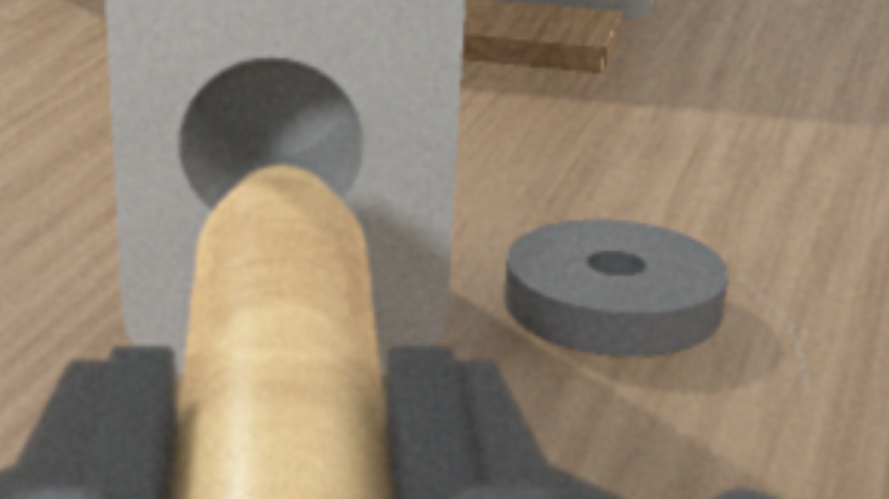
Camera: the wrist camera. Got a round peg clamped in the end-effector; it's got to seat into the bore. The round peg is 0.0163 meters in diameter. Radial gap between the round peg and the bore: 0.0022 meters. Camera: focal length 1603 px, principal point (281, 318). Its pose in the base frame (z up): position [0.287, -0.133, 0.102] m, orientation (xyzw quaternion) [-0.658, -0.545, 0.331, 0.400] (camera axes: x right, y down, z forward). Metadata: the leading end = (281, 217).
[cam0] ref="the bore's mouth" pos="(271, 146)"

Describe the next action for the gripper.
It's lined up and straight, so guide it straight in.

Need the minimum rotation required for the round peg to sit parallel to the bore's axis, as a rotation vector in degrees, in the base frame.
[0, 0, 0]

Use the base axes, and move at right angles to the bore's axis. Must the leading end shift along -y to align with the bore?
Yes

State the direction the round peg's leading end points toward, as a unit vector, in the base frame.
[-0.98, 0.19, 0.00]

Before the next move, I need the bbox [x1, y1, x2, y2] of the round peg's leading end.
[226, 166, 337, 267]

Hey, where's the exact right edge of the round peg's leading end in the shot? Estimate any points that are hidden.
(337, 217)

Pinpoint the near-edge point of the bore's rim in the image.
(271, 57)

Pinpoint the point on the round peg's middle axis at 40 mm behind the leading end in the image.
(281, 420)

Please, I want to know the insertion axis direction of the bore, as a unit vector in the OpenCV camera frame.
[0.00, -0.46, 0.89]

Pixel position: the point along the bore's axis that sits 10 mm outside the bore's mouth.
(270, 180)

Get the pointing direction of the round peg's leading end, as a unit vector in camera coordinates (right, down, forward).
[0.00, -0.46, 0.89]

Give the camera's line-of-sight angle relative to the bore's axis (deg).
21°

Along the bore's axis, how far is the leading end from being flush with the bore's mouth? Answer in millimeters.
19.2 mm

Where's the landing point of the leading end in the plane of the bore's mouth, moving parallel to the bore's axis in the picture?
(281, 148)

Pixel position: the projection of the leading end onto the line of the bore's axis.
(270, 215)

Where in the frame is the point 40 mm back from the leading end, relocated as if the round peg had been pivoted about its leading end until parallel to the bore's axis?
(281, 420)
